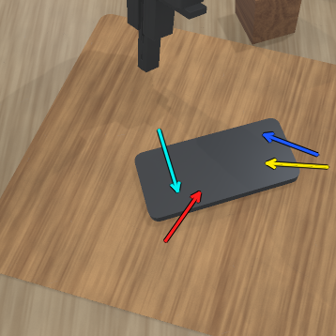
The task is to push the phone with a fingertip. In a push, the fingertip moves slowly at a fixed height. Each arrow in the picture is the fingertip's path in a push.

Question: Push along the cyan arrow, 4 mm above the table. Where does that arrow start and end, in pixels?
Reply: From (159, 130) to (177, 191)

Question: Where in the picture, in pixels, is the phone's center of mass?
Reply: (217, 167)

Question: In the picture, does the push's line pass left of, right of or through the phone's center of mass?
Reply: Left of it

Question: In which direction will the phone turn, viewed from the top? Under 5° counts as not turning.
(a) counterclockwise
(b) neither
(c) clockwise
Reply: a
